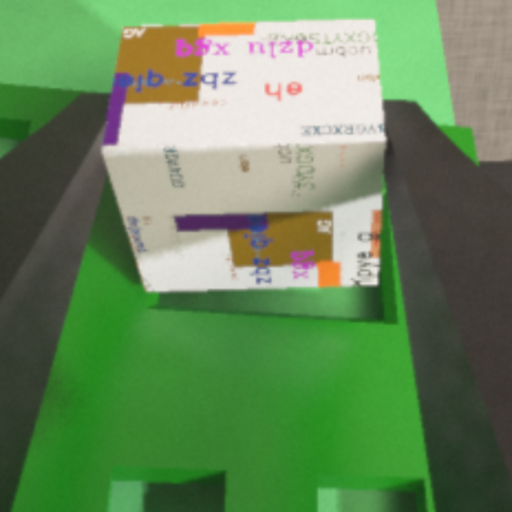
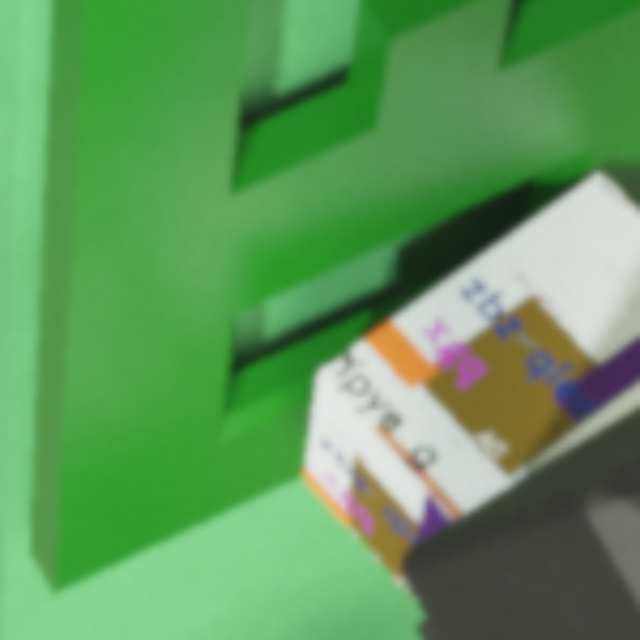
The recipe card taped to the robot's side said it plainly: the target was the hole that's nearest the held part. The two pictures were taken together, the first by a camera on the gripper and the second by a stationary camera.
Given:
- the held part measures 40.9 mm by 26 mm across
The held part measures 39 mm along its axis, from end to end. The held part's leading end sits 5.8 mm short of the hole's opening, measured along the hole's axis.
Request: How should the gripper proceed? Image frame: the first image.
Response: Swing the held part's back end 10.2° to the right, pivoting on its leading end. Shift the held part 2.9 mm to the right and 0.7 mm further from the camera. Then guide it straight in.

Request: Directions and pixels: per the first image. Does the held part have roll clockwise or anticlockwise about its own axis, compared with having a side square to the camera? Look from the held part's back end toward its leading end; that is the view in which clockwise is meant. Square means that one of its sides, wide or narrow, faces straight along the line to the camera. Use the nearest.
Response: clockwise
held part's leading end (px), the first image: [263, 227]
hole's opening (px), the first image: [275, 245]
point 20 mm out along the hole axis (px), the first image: [289, 181]
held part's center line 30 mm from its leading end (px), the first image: [250, 120]
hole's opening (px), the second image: [402, 299]
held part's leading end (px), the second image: [450, 327]
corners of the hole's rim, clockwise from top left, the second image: [247, 318], [575, 164], [548, 281], [234, 430]
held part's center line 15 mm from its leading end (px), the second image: [537, 420]
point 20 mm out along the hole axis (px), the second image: [490, 438]
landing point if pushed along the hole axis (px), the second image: [425, 287]
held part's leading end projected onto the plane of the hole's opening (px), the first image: [259, 245]

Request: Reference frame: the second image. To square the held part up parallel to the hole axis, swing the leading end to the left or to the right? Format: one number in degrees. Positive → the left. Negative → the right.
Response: -9.9

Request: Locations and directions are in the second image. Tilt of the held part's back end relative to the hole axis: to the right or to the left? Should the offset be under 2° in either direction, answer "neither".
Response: right
